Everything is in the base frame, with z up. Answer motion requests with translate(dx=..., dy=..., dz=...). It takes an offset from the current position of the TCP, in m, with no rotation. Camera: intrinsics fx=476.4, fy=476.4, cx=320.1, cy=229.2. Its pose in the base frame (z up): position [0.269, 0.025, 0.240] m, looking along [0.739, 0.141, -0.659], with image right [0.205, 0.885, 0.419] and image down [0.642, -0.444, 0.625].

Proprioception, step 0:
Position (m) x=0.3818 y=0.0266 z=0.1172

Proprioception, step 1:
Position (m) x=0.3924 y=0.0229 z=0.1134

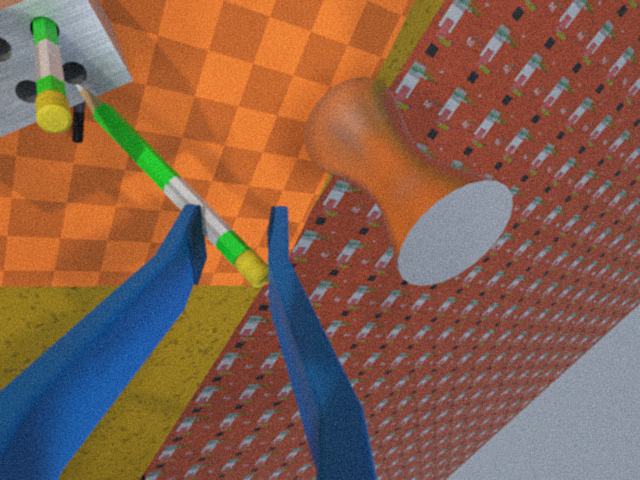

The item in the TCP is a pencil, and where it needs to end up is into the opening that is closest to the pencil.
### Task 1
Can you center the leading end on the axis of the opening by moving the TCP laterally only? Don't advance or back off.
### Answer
translate(dx=-0.0043, dy=0.0013, dz=0.0000)
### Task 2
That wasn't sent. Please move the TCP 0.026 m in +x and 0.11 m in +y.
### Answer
translate(dx=0.0260, dy=0.1100, dz=0.0000)
